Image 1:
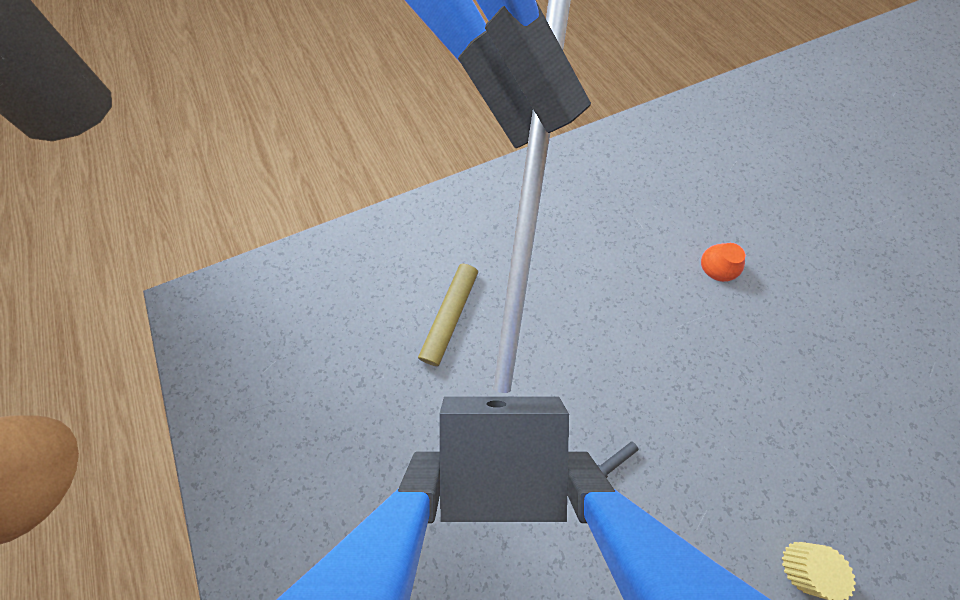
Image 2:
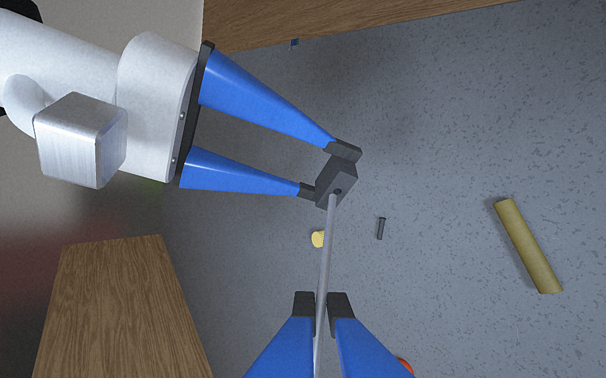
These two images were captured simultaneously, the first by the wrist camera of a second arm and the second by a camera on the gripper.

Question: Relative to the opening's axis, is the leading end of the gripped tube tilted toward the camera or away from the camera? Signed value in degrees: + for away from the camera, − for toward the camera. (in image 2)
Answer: -3.6
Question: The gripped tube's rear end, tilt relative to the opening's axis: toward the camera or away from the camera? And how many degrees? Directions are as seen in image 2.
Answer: 3.6° away
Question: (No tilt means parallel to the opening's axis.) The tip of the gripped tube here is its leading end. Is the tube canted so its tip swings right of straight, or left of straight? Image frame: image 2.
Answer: Right
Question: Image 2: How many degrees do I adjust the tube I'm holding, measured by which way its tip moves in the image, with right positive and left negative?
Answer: -8.1°
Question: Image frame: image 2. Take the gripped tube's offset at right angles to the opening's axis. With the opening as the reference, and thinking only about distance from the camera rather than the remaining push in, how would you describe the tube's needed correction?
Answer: Further from the camera
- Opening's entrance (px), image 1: (496, 403)
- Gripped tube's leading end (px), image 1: (501, 389)
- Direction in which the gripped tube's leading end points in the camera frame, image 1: [-0.13, 0.98, 0.18]
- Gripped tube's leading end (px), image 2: (332, 196)
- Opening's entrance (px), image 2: (337, 191)
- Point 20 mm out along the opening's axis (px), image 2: (339, 210)
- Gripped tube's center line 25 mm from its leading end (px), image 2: (329, 222)
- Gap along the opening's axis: 5.9 mm
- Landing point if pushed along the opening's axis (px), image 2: (332, 191)
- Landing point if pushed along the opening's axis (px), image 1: (501, 407)
